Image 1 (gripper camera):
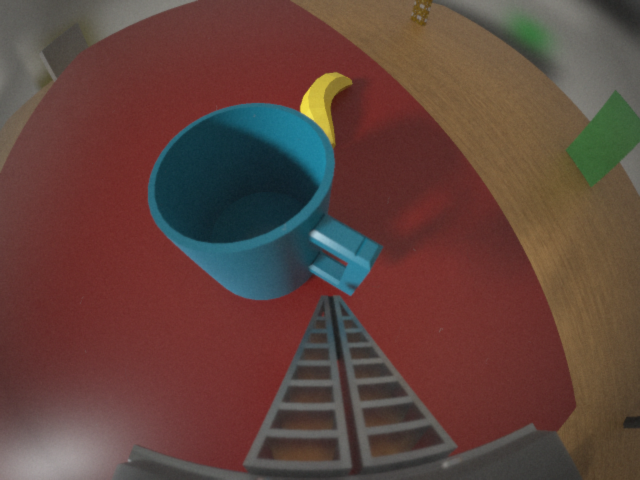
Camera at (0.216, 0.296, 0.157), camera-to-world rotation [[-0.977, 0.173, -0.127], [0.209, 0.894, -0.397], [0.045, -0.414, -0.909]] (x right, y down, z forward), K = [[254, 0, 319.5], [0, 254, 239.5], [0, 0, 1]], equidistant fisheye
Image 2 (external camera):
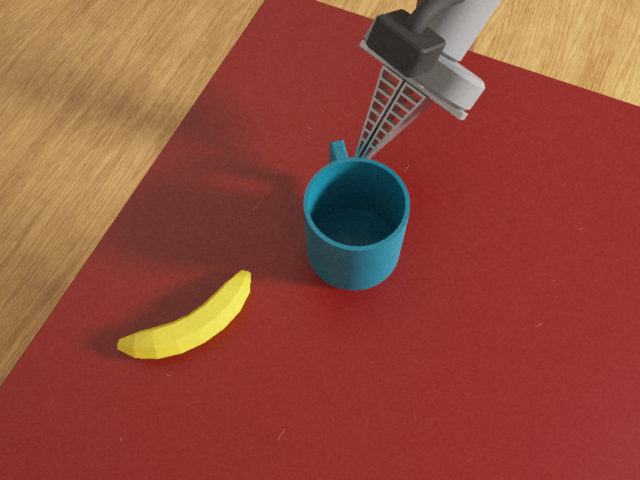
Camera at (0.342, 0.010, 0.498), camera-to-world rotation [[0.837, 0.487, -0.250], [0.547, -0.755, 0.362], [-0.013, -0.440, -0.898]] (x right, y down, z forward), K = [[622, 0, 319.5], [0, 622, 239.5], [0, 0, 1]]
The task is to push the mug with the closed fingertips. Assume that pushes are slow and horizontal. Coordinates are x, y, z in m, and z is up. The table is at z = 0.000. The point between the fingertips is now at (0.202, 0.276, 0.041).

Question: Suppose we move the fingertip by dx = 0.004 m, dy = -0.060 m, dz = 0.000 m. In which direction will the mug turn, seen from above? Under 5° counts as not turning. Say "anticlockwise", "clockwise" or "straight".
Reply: anticlockwise

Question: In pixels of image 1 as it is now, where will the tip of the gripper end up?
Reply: (299, 194)

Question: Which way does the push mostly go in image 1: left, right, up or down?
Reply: up

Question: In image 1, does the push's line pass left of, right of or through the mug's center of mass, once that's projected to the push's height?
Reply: Right of it
